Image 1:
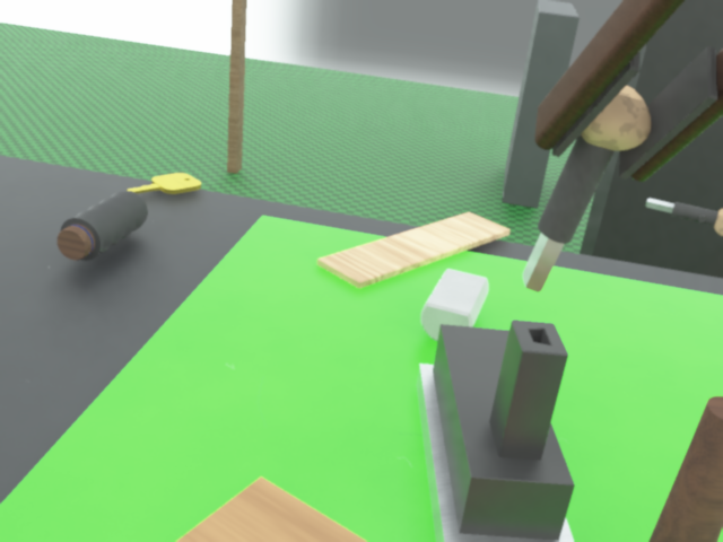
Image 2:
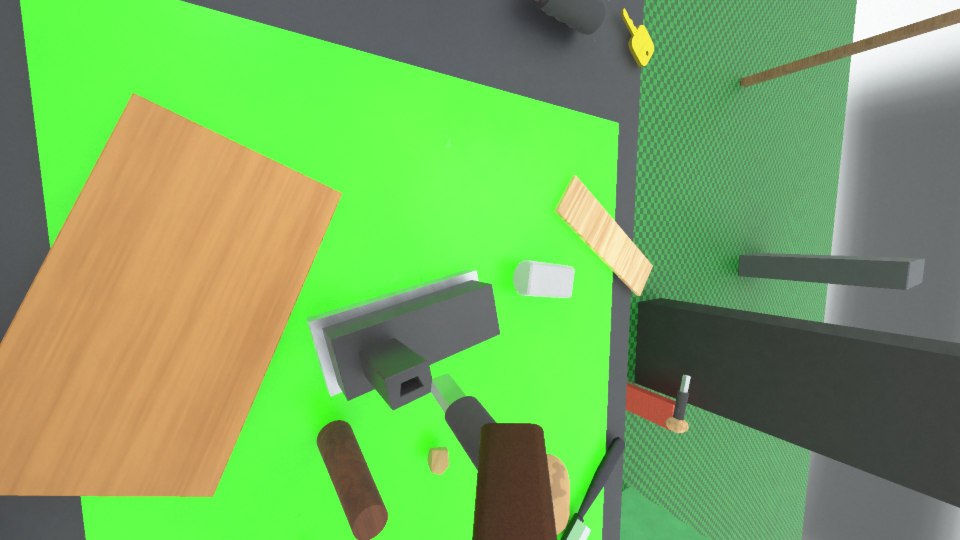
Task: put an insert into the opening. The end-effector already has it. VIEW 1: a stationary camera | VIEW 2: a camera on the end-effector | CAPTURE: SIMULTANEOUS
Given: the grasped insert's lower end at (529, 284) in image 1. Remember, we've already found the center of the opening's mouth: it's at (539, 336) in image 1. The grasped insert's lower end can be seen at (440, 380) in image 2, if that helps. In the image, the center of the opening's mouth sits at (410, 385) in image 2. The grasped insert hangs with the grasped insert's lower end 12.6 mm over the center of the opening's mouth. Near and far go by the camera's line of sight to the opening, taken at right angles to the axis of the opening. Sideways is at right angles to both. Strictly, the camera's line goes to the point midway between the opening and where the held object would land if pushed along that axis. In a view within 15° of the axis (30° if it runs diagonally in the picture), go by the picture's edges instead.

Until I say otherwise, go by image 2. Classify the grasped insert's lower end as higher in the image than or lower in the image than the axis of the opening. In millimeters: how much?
higher, 7.8 mm

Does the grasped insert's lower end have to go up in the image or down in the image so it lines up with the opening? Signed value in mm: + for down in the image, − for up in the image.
7.8

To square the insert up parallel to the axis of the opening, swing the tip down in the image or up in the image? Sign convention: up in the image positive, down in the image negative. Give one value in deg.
-10

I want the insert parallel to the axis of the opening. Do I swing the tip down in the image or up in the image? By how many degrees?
down, 10°

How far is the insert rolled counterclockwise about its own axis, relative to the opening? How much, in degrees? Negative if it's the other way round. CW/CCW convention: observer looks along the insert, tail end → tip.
0
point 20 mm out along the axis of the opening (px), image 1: (554, 272)
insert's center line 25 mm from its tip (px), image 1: (565, 208)
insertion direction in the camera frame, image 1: [-0.10, 0.89, 0.44]
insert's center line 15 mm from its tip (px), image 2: (458, 405)
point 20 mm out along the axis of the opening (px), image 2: (434, 407)
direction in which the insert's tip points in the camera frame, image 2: [-0.48, -0.27, 0.84]
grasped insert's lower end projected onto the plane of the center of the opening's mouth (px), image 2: (425, 369)
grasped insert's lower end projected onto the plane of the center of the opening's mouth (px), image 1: (521, 322)

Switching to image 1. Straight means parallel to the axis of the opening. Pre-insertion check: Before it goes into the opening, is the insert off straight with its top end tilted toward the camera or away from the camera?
Its top end is tilted 2° toward the camera.

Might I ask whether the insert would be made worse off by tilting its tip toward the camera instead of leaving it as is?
No
